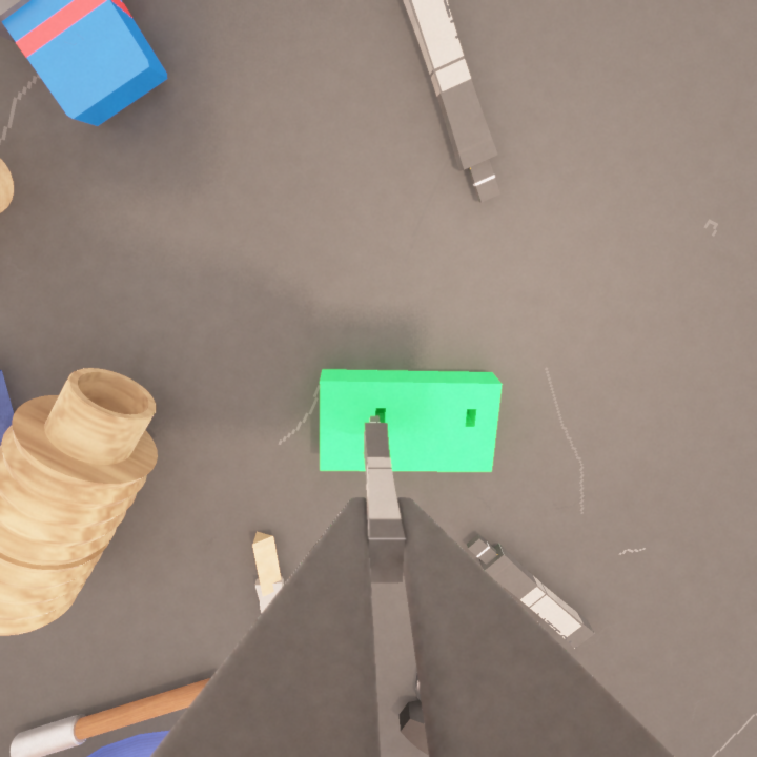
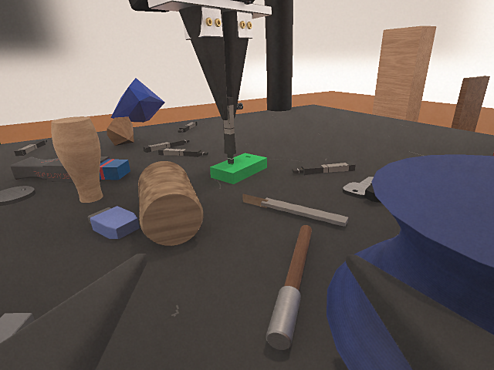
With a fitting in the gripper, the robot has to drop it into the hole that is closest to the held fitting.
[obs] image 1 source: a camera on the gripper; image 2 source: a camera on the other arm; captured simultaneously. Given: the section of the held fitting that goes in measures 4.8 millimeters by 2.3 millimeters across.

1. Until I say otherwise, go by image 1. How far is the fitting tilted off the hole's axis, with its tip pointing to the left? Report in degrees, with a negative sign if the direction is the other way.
0
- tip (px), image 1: [374, 424]
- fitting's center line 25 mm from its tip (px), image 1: [378, 472]
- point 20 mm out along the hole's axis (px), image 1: [384, 452]
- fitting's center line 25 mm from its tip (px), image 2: [229, 133]
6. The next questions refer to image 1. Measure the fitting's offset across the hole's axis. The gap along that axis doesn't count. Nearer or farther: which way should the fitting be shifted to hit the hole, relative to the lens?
Nearer
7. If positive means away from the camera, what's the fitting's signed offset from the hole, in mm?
+1.2 mm
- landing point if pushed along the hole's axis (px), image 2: [230, 164]
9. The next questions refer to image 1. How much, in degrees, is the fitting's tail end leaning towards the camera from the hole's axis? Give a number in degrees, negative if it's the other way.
0
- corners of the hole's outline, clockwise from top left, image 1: [375, 407], [385, 407], [385, 425], [375, 425]
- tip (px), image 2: [230, 163]
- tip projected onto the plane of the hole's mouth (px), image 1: [373, 421]
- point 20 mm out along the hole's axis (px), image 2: [229, 140]
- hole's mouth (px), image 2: [230, 163]
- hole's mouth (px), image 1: [380, 416]
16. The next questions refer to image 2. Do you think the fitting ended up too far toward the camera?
Yes
